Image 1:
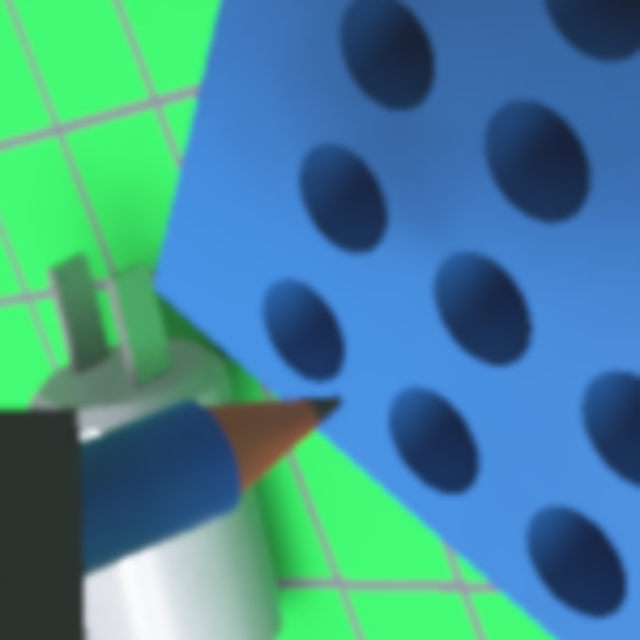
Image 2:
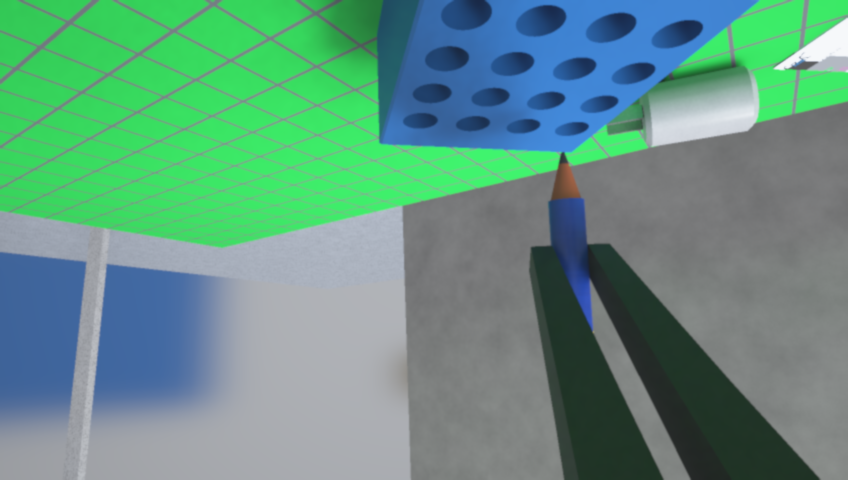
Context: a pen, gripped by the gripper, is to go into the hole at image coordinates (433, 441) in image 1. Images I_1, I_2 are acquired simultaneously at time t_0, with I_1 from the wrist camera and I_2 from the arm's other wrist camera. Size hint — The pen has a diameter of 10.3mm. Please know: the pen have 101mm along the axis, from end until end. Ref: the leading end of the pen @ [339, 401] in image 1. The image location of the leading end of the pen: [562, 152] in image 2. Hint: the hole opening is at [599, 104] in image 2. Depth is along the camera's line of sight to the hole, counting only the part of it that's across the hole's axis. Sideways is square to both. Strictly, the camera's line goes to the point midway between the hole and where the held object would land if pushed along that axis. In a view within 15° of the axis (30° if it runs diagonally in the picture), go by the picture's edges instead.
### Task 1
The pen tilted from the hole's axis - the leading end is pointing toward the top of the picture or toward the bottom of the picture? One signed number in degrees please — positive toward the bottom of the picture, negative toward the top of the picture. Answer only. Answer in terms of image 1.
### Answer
7
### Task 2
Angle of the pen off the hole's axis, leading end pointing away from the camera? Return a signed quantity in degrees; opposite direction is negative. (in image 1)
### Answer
-6
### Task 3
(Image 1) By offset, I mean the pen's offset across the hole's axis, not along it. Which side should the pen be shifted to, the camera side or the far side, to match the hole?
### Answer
The far side, 10.4 mm.
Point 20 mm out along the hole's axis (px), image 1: [286, 535]
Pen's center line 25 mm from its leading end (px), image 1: [96, 503]
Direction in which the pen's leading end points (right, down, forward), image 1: [0.84, -0.27, 0.47]
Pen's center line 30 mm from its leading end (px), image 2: [569, 254]
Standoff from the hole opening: 15.2 mm
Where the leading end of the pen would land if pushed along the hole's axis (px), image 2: [557, 105]
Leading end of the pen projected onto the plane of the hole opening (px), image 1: [452, 333]
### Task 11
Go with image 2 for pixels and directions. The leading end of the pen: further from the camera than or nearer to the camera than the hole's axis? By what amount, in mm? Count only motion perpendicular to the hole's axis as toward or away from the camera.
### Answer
Nearer, 4.8 mm
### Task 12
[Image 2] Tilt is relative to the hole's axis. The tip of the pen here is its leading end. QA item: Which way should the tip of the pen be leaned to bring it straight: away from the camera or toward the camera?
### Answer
The tip should be leaned 9° away from the camera.
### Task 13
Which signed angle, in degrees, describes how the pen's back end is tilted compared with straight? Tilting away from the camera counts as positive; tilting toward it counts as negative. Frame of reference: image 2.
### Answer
+9°
